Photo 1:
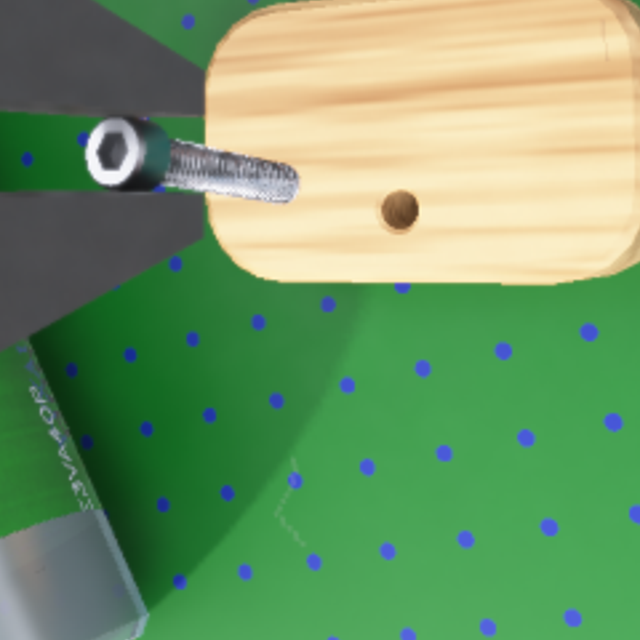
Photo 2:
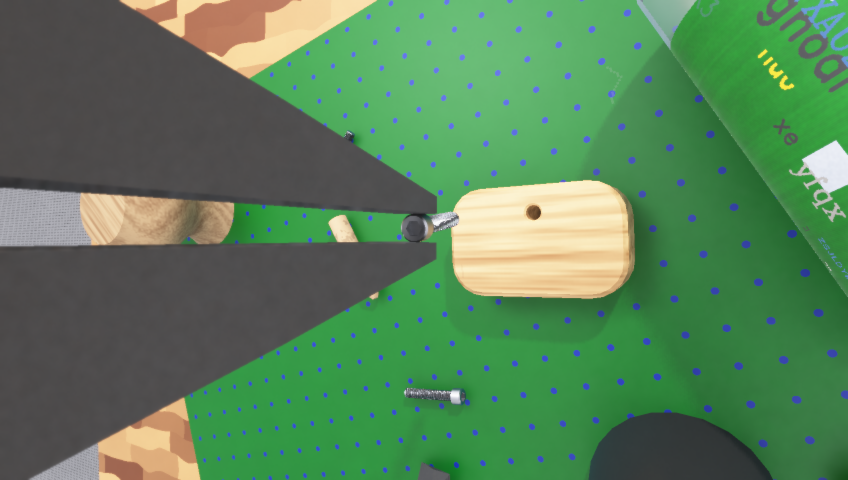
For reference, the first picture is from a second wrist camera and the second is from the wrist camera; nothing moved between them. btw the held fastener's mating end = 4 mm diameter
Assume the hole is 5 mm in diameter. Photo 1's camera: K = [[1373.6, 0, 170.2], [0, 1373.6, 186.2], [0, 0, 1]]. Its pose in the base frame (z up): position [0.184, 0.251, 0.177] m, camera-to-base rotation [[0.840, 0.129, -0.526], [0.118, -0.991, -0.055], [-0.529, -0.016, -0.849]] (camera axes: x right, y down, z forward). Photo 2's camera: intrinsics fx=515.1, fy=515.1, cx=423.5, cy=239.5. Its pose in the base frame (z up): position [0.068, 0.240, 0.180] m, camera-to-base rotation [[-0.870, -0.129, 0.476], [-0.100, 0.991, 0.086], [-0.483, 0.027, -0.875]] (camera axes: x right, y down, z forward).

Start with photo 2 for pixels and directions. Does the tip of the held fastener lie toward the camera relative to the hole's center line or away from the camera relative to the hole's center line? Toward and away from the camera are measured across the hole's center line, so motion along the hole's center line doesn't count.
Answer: Away
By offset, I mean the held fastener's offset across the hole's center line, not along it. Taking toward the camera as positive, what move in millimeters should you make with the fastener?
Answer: 7.1 mm
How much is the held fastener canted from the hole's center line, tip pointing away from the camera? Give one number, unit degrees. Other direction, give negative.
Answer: +6.7
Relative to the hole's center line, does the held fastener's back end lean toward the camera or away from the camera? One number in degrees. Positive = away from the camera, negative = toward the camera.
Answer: -6.7
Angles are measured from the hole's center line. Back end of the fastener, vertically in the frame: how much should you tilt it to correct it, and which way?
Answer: 4.7°, up
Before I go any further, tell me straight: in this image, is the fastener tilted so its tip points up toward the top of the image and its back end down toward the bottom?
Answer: Yes
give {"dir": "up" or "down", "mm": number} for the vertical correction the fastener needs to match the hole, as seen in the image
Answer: {"dir": "up", "mm": 2.8}
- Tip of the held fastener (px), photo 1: (283, 184)
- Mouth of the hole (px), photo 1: (398, 209)
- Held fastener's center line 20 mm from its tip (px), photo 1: (150, 158)
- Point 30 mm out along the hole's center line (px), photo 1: (288, 209)
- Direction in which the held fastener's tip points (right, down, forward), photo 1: [0.62, 0.11, 0.78]
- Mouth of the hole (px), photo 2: (532, 212)
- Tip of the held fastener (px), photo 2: (452, 219)
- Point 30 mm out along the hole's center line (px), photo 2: (500, 210)
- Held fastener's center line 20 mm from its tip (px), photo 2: (422, 226)
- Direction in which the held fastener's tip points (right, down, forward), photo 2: [0.38, -0.12, 0.92]
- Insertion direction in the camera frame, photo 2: [0.48, -0.03, 0.88]
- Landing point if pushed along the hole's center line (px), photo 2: (511, 220)
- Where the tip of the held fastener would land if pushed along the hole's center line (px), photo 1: (453, 190)
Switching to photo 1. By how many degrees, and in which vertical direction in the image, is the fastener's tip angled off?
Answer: 5.1° down
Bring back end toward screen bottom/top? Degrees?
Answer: Toward screen bottom, 5.1°
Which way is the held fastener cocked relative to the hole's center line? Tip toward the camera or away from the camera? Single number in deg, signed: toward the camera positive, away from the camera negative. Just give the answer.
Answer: +6.5
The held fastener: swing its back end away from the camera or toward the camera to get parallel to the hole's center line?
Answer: Toward
